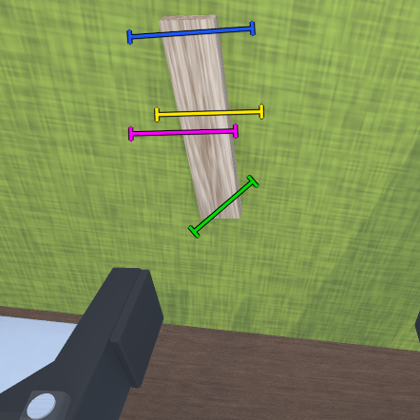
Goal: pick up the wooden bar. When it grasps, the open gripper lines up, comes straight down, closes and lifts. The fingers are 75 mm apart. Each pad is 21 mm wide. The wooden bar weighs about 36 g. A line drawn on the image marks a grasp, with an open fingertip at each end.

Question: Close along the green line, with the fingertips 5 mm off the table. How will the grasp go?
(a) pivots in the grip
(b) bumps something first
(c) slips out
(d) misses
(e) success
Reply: c
